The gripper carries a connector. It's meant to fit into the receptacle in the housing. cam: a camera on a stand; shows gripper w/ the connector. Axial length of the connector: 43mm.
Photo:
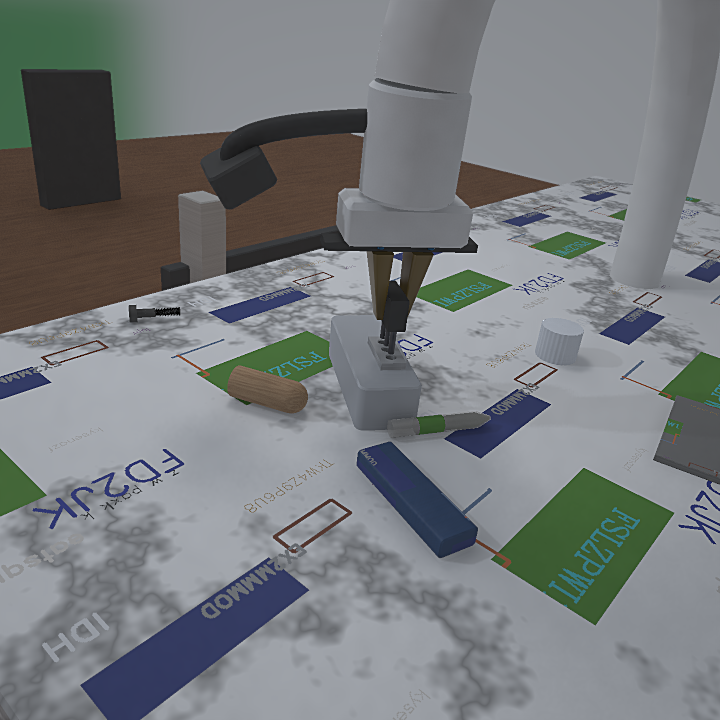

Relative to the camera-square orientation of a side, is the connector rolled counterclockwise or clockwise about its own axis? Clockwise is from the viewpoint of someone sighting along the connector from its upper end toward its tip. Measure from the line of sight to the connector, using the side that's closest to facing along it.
Counterclockwise
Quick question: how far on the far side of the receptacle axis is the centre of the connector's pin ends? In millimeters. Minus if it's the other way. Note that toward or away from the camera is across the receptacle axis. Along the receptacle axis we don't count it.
+1
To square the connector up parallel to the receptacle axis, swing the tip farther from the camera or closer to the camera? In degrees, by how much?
0.3° closer
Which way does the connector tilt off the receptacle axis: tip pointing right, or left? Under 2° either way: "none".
none
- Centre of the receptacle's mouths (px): x=386, y=349
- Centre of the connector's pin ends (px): x=386, y=345
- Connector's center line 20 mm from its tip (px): x=389, y=320
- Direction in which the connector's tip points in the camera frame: [-0.09, 0.87, 0.48]
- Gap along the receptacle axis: 3 mm
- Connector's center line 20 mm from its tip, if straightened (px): x=389, y=320
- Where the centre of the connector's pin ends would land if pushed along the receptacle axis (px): x=386, y=348
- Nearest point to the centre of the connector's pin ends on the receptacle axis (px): x=387, y=345
